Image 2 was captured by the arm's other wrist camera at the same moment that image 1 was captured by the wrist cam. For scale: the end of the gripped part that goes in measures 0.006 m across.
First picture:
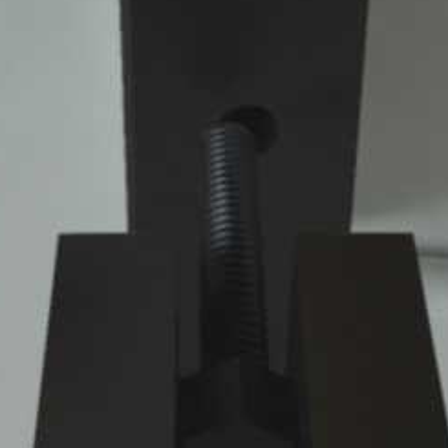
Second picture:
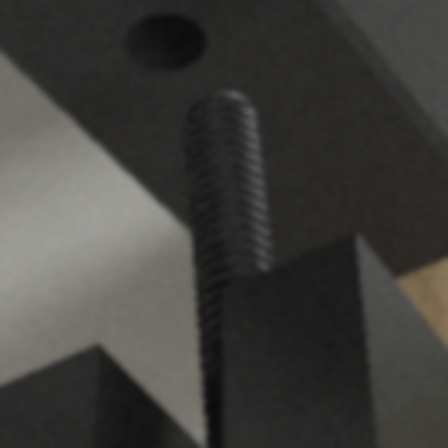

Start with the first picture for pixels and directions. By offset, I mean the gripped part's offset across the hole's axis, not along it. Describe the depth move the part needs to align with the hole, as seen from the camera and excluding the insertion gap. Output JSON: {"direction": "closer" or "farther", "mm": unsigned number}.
{"direction": "farther", "mm": 3.5}

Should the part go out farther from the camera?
Yes

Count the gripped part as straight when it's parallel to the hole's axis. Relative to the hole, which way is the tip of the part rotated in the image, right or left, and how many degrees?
Right, 2 degrees

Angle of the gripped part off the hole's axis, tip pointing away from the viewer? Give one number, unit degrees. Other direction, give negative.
-1
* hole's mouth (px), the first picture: [248, 131]
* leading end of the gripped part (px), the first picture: [227, 142]
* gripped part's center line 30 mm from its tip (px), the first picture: [234, 354]
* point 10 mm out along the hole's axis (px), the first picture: [254, 186]
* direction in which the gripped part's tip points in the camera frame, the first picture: [0.00, -0.52, 0.86]
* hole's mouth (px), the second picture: [165, 43]
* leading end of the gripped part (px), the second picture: [218, 113]
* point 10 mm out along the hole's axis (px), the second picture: [169, 135]
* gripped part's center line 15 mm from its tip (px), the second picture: [232, 261]
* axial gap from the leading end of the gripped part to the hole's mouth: 6.7 mm
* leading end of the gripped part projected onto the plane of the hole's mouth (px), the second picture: [214, 52]
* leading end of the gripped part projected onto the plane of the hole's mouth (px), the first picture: [223, 107]

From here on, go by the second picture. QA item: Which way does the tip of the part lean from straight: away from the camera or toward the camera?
The tip leans 2° away from the camera.
